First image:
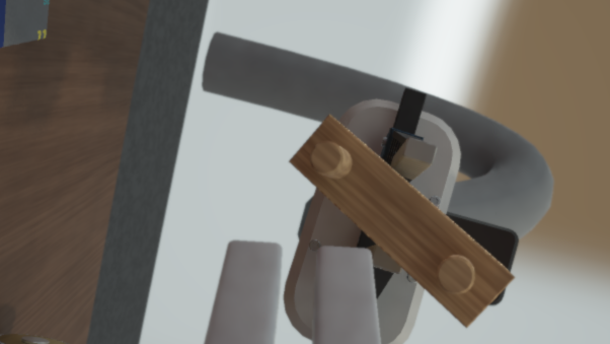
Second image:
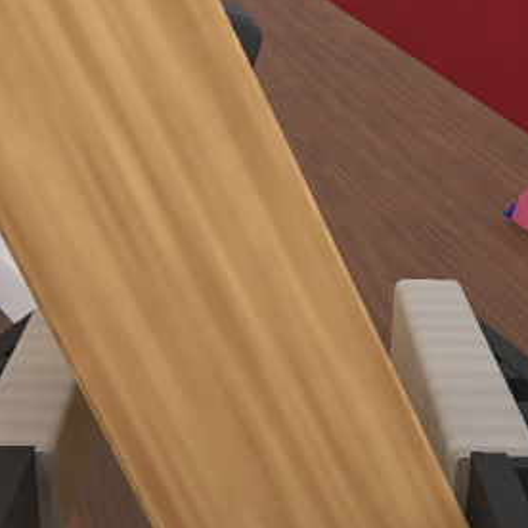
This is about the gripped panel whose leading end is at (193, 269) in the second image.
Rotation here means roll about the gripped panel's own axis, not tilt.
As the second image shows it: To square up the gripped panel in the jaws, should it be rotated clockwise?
yes

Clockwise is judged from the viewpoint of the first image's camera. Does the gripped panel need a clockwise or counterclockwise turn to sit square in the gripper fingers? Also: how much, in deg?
counterclockwise, 26°

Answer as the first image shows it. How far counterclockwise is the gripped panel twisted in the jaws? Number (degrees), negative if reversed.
-26

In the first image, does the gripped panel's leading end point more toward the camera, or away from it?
toward
